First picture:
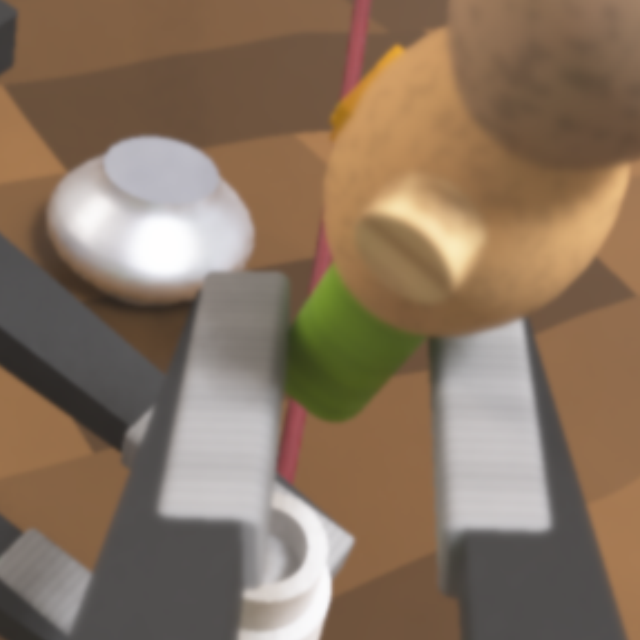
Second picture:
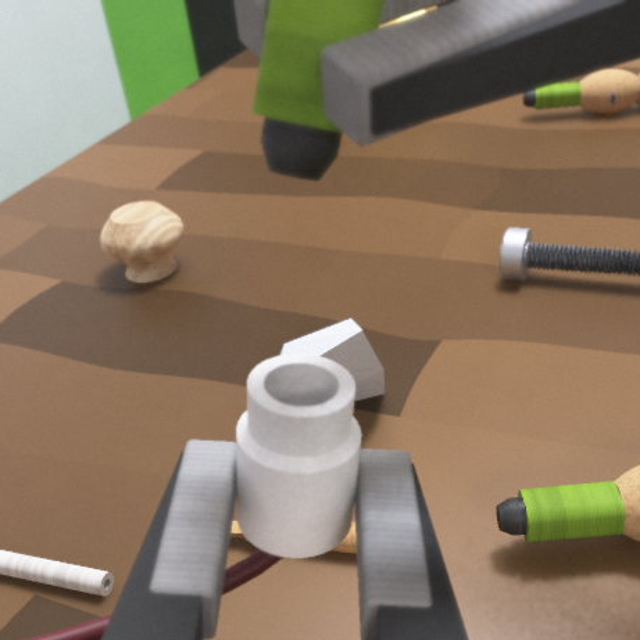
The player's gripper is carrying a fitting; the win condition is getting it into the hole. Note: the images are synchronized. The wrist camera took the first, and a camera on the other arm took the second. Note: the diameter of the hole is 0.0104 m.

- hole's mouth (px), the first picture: (264, 544)
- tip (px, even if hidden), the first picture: (317, 382)
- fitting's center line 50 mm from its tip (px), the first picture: (511, 128)
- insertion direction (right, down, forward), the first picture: [-0.13, 0.71, 0.69]
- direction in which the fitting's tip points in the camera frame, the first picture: [-0.28, 0.47, 0.84]
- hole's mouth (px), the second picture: (301, 383)
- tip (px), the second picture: (294, 174)
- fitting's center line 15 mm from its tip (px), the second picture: (320, 38)
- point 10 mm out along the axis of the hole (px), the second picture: (304, 321)
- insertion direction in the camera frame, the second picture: [-0.03, 0.80, 0.60]
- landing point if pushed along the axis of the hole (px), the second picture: (286, 377)
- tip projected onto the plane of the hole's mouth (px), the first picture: (283, 538)
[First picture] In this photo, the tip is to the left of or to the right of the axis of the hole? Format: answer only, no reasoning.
right
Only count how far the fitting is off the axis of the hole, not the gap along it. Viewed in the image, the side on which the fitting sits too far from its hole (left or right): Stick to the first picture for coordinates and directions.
Right
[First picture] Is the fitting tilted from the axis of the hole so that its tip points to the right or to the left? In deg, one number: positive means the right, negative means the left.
-11
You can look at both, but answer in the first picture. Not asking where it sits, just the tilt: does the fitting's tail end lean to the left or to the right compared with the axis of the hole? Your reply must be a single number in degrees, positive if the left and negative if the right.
-11
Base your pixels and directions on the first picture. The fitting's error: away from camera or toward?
Away from the camera.
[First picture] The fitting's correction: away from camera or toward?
Toward the camera.
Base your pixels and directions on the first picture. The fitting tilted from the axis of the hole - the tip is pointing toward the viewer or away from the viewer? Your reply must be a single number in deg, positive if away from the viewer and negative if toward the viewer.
15
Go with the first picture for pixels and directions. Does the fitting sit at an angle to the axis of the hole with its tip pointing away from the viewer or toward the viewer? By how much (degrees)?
away, 15°
